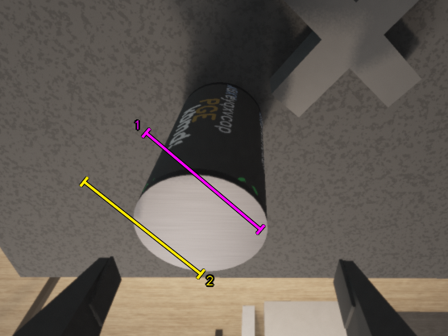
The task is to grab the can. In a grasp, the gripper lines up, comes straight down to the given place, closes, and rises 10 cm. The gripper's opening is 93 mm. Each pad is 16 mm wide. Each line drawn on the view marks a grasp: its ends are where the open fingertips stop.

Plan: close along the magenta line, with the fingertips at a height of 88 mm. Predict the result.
It's held firmly, and lifts cleanly.
